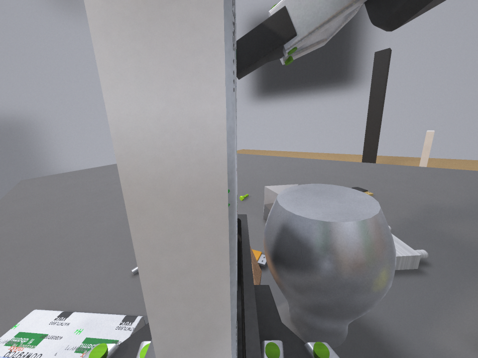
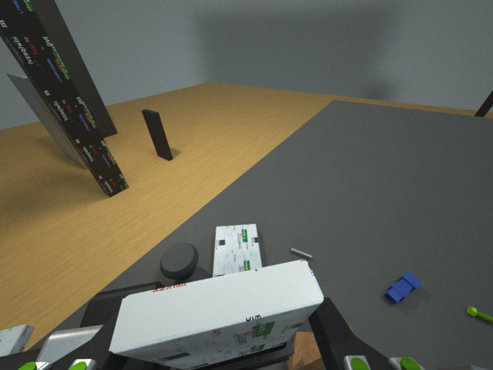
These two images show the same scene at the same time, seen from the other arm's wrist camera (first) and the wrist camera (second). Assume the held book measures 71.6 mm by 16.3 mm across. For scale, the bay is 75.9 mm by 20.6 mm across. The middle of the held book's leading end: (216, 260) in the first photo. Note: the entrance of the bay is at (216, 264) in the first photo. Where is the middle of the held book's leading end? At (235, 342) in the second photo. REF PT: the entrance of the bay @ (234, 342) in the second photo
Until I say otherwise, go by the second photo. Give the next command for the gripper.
It's lined up and straight, so slide it straight in.
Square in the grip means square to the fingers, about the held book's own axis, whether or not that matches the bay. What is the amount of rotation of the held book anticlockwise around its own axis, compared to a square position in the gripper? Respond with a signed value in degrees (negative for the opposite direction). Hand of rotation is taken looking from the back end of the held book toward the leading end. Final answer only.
11
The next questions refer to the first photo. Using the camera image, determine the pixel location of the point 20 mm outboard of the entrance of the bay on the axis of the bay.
(214, 220)
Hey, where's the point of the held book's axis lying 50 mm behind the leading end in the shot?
(210, 129)
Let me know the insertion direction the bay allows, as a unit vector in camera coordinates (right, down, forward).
[0.00, 0.96, 0.29]
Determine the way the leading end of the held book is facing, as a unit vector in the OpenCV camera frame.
[0.00, 0.96, 0.28]
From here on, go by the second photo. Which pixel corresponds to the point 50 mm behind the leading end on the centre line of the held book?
(231, 328)
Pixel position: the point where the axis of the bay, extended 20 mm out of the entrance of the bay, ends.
(233, 338)
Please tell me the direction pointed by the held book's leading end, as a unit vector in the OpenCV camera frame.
[0.00, 0.74, 0.68]
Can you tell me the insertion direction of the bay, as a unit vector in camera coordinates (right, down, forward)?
[0.01, 0.73, 0.68]
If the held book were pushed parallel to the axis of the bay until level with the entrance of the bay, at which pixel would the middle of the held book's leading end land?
(235, 342)
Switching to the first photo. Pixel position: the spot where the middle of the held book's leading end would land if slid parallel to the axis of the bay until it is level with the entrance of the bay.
(216, 263)
